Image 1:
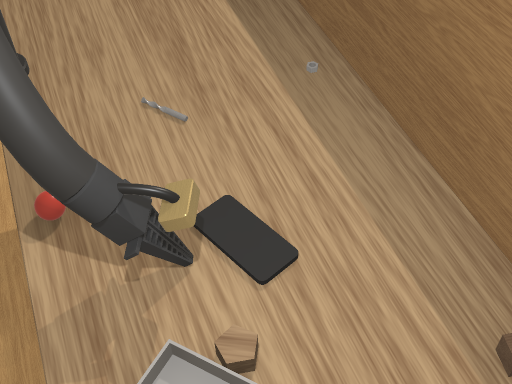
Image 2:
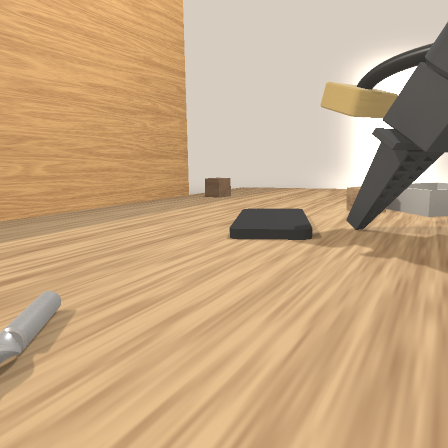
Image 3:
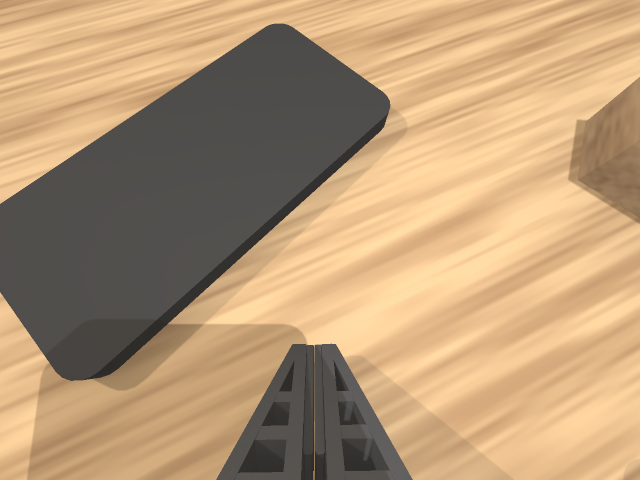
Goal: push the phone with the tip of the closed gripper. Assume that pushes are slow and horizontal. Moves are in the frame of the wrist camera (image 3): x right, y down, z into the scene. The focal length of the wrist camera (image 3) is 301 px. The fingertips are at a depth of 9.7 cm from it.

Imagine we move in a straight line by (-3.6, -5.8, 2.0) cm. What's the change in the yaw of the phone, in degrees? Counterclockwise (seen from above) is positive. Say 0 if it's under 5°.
0

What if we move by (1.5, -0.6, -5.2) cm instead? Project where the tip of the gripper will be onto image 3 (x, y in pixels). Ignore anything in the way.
(404, 461)

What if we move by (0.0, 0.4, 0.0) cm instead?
(314, 375)

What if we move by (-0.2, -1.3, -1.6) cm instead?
(303, 338)

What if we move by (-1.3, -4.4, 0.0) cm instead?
(273, 226)
